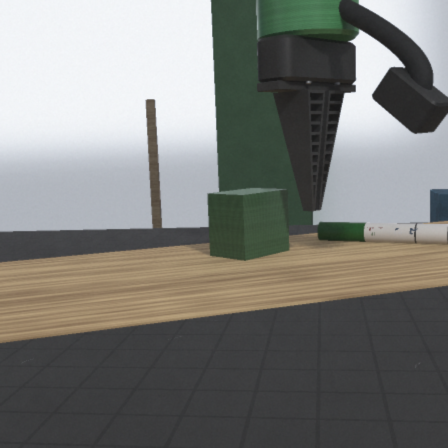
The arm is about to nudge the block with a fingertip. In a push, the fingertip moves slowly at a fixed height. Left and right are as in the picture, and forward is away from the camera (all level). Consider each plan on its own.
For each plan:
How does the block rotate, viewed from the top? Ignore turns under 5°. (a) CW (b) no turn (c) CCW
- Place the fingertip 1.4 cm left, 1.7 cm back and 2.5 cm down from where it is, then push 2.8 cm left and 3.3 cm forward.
b
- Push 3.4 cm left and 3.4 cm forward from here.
c
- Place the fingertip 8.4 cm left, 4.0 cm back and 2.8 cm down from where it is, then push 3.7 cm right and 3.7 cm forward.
c
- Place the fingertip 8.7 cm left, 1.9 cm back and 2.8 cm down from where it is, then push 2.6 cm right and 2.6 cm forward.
b
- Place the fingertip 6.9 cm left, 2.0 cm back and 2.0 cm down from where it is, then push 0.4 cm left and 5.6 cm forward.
a
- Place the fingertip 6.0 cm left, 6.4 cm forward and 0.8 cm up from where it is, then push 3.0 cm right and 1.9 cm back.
a
